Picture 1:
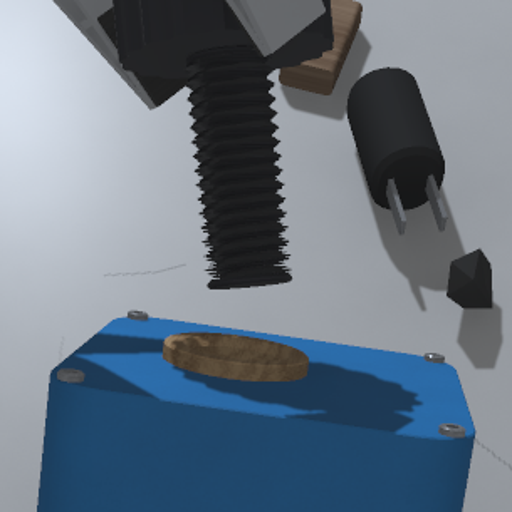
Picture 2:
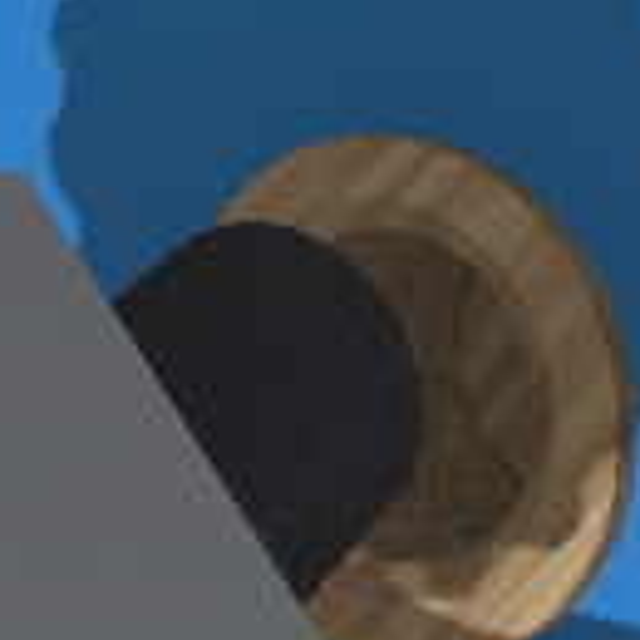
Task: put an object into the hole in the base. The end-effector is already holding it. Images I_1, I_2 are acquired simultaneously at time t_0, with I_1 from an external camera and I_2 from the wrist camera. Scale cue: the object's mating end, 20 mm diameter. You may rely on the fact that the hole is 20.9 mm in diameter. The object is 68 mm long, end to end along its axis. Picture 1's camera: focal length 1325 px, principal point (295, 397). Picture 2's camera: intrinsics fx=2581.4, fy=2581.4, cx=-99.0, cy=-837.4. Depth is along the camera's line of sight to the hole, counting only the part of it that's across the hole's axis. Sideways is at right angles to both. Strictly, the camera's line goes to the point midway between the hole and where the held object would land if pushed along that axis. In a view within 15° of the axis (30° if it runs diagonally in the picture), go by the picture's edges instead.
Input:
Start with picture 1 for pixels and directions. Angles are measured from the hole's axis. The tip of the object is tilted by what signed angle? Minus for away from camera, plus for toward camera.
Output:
+11.2°
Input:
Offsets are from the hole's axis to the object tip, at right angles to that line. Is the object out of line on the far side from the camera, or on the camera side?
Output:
On the camera side, 2.0 mm.
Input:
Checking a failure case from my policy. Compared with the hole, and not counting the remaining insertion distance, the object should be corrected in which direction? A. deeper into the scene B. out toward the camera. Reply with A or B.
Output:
A
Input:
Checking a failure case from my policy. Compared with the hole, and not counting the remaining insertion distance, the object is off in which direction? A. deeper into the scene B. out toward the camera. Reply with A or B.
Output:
B
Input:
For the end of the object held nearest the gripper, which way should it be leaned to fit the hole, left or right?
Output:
right
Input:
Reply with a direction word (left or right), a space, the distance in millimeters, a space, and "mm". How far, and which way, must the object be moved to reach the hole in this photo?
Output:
left 1.1 mm
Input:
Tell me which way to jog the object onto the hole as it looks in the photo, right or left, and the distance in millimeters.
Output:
Left, 1.1 millimeters
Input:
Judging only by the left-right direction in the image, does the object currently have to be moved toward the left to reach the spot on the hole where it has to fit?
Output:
Yes
